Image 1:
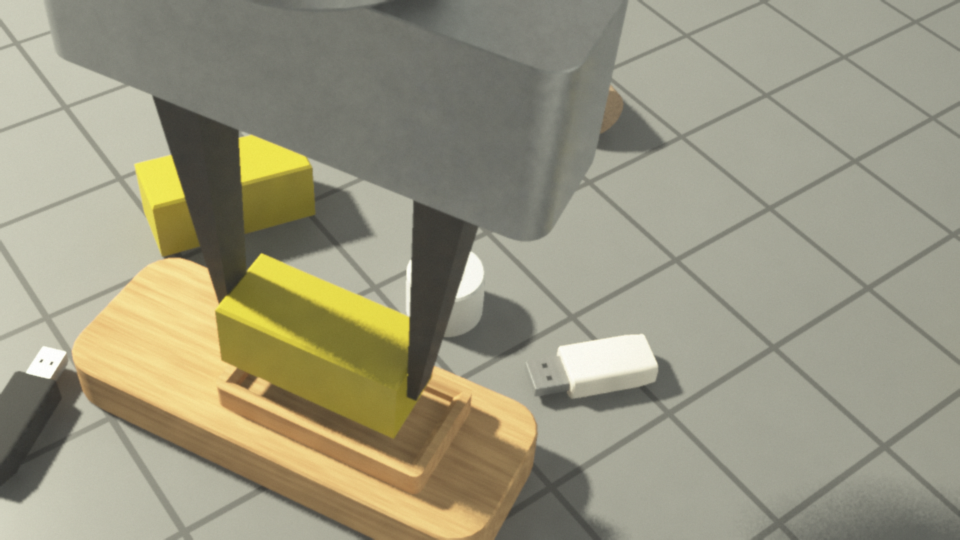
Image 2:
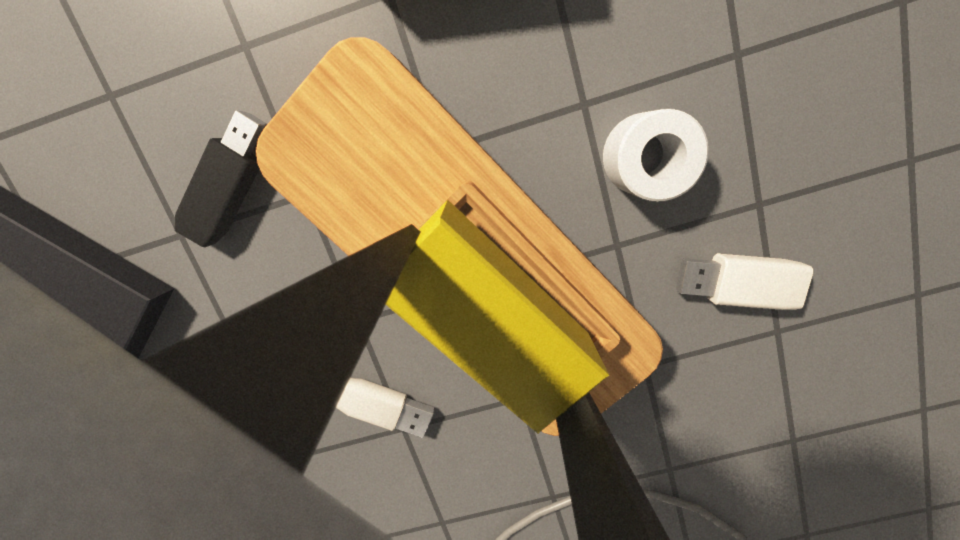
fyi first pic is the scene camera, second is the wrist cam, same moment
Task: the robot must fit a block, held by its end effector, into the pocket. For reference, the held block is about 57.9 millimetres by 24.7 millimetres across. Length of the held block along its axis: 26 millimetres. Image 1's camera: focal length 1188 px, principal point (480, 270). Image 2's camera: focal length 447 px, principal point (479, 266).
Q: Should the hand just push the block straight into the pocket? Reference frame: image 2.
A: No. Swing the block's rear end 2 degrees toward the viewer, pivoting on its leading end. Move the block 4 mm to the right and 4 mm away from the viewer. Then push it straight in.

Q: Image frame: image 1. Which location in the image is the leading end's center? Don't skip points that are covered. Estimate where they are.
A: (327, 370)

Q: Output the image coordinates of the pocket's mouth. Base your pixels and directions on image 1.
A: (344, 386)

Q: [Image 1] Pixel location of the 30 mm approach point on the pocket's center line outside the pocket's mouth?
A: (341, 322)

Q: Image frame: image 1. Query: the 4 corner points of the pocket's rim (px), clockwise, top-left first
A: (283, 319), (454, 393), (411, 460), (234, 380)

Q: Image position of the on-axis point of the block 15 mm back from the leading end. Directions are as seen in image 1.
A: (326, 340)

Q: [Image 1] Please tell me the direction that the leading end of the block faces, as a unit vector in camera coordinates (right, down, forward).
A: [-0.09, 0.65, 0.75]

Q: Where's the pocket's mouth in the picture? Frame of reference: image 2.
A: (504, 303)

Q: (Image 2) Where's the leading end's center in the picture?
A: (491, 296)

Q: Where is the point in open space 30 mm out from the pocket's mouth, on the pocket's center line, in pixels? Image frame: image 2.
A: (508, 347)

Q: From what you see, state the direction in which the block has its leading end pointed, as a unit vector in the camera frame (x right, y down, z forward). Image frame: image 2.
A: [0.01, -0.31, 0.95]

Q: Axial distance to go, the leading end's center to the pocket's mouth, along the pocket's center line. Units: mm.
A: 5 mm

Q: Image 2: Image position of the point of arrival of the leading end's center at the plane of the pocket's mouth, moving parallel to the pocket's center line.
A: (491, 291)

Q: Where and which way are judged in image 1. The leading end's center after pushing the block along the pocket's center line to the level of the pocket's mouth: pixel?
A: (327, 380)
